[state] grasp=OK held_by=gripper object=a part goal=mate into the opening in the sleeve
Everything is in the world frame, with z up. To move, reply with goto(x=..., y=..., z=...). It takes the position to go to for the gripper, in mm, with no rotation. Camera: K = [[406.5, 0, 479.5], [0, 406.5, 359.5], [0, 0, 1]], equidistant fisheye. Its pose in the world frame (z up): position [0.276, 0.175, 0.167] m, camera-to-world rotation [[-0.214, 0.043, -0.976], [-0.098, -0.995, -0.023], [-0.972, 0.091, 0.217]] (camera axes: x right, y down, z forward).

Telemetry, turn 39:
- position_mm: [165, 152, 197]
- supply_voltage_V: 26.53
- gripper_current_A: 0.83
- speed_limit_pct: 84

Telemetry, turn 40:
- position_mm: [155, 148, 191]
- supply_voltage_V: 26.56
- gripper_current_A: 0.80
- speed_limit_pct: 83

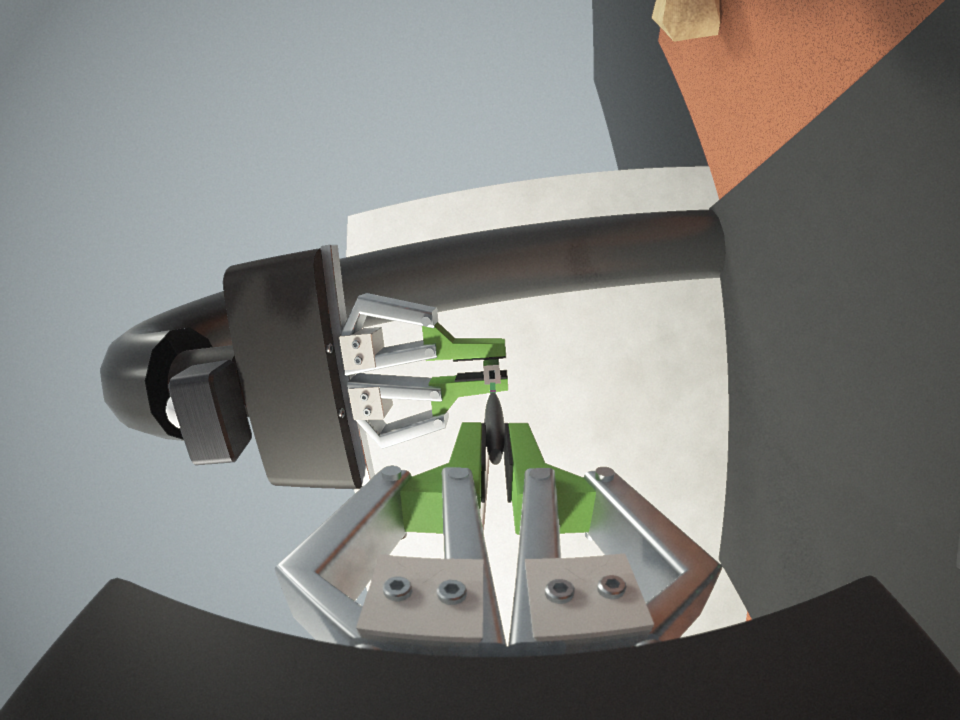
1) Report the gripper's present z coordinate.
191 mm
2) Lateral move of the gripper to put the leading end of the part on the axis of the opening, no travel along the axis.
goto(x=155, y=146, z=191)
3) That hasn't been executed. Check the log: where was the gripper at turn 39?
[165, 152, 197]
